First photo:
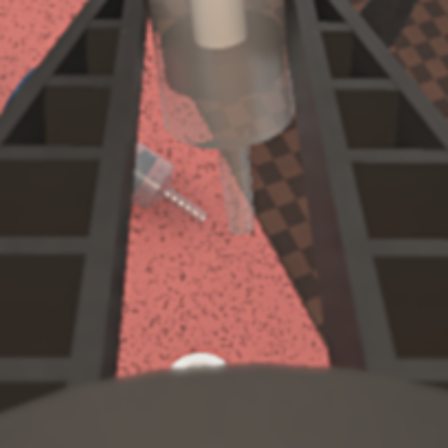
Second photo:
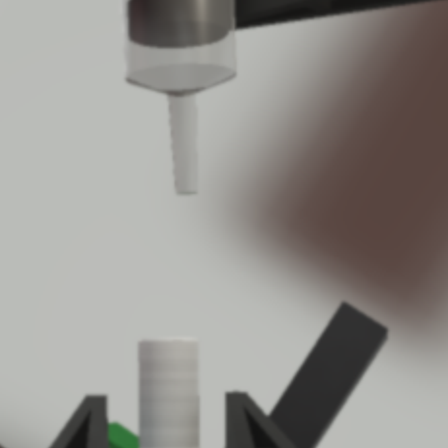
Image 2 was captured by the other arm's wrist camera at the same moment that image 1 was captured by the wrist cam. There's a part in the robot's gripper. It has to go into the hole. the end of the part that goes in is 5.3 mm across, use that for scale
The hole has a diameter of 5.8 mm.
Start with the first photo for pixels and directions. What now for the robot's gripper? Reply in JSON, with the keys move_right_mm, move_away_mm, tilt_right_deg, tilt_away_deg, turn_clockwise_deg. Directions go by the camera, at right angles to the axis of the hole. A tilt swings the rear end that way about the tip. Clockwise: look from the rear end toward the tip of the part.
{"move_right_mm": -8.2, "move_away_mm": -2.4, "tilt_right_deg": 4, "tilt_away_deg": 0, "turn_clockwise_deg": 0}
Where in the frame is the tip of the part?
(241, 227)
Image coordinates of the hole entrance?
(198, 374)
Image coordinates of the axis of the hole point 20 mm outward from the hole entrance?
(193, 275)
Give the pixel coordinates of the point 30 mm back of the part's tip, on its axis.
(223, 65)
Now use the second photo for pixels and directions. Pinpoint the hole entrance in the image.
(168, 338)
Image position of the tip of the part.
(186, 193)
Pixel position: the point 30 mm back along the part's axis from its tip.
(178, 30)
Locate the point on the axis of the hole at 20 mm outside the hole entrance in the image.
(166, 226)
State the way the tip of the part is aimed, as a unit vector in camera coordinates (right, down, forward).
[0.05, 1.00, 0.02]
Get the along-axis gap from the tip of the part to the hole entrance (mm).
27.3 mm
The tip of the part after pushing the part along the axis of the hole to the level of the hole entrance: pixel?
(188, 340)
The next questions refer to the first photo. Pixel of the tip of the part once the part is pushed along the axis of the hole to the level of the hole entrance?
(246, 361)
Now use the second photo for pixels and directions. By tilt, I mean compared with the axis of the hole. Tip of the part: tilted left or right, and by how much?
Right by 2°
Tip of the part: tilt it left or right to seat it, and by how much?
Left by 2°
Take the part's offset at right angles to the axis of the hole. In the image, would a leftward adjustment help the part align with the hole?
Yes
